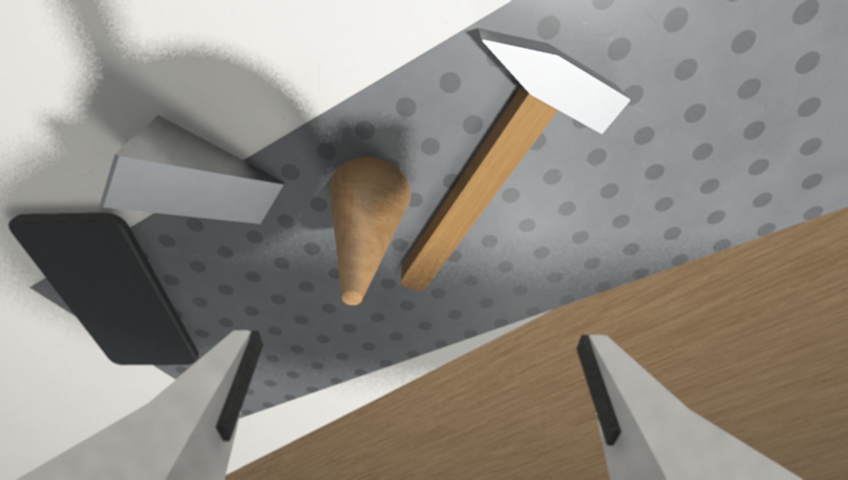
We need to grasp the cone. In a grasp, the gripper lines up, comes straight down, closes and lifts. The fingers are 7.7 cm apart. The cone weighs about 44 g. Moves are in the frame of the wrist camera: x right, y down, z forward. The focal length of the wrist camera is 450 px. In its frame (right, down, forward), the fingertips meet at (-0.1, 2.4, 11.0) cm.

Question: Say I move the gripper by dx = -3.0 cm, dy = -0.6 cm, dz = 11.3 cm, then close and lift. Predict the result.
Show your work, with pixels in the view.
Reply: Open fingertips: (284, 276) and (439, 278)
Their height above the table: 7.4 cm
Way in: clear.
The fingers overlap it by 1.5 cm from their tips.
Width at the pads: 1.6 cm
Once gripped, the pads press on it about 15° from head-on.
Weight: about 44 g
Center of mass: (365, 219), 0.1 cm horizontally from the middle of where it's gripped
The pads can hold that.
Answer: It's held firmly, and lifts cleanly.
